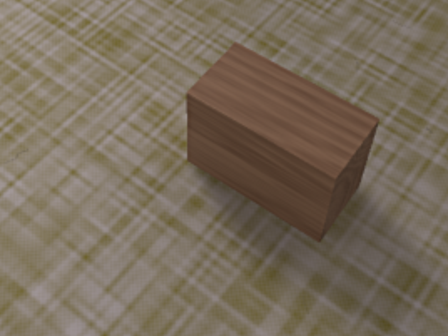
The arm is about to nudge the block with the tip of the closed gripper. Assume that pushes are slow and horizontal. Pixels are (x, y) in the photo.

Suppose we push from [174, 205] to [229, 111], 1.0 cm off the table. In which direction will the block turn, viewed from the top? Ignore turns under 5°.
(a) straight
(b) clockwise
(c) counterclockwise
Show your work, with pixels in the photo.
In the photo, it goes mostly up.
The center of mass is at [277, 141]. Projected to the push's height, it's at [275, 153].
The push's line passes left of the center of mass.
Pushing up, left of the center of mass, turns it clockwise.
Answer: b
